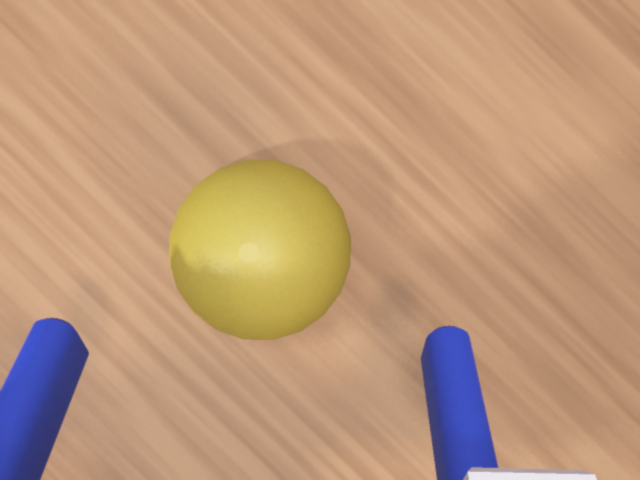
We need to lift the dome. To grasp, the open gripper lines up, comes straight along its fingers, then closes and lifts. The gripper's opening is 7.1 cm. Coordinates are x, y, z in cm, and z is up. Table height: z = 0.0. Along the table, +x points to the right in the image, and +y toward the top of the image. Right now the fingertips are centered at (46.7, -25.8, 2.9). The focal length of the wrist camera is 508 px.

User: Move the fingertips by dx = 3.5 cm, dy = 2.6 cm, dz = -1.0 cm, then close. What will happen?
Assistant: A finger hits the dome on the way in.
